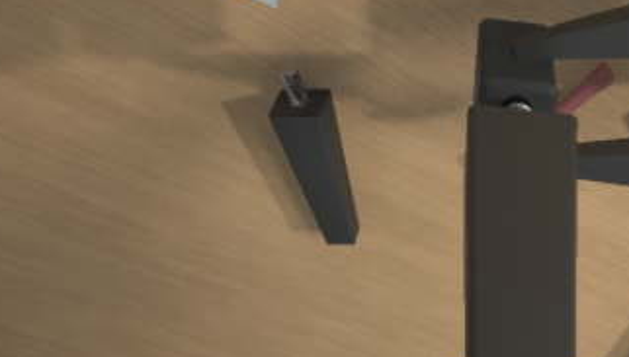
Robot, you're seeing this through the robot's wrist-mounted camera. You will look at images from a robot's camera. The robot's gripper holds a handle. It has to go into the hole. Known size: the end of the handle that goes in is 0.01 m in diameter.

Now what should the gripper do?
Swing the handle's tail end 3° to the right and 2° toward the viewer, pivoting on its leading end. Move the handle 0.0007 m to the left and 0.0016 m away from the viewer. Then push it straight in.

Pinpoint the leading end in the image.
[517, 117]

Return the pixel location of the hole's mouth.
[515, 113]

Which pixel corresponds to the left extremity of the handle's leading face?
[501, 118]

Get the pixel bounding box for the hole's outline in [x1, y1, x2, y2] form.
[496, 95, 533, 130]

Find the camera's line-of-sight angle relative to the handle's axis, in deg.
33°

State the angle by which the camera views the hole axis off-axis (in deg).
31°

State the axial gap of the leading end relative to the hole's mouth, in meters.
0.0049 m

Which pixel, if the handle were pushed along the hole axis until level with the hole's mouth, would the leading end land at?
[516, 108]

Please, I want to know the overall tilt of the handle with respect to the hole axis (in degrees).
3°
